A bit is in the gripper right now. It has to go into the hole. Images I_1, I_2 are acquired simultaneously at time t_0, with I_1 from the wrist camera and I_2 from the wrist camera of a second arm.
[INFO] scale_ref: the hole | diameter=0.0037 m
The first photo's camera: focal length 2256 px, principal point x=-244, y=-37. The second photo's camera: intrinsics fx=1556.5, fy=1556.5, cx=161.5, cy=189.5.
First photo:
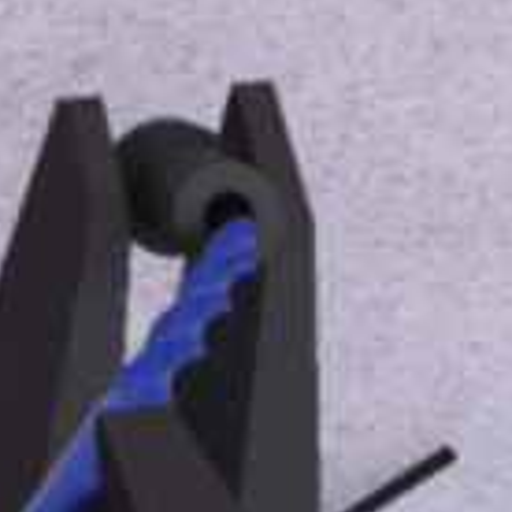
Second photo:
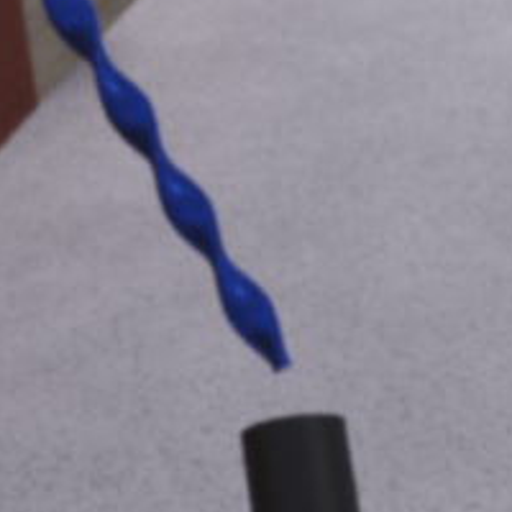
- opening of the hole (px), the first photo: x=228, y=217
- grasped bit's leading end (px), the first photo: x=242, y=239
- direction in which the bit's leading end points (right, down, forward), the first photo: [0.37, -0.17, 0.91]
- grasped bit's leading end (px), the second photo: x=284, y=369
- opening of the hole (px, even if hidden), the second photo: x=292, y=427
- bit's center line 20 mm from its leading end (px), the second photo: x=143, y=133
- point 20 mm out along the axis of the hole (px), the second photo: x=252, y=167
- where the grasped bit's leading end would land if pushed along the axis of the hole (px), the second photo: x=292, y=423
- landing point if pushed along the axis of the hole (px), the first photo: x=229, y=232
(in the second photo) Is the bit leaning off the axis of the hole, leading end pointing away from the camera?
yes
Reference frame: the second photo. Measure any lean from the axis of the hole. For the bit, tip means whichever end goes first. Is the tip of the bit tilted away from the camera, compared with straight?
Yes
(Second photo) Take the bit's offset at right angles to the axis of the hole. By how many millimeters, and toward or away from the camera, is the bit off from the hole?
1.1 mm toward the camera.
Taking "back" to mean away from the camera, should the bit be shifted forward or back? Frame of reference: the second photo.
back
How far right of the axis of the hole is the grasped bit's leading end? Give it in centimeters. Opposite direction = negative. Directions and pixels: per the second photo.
+0.01
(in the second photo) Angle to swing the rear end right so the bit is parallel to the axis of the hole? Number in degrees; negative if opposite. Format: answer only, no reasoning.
+22
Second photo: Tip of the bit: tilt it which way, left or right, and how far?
22° to the left
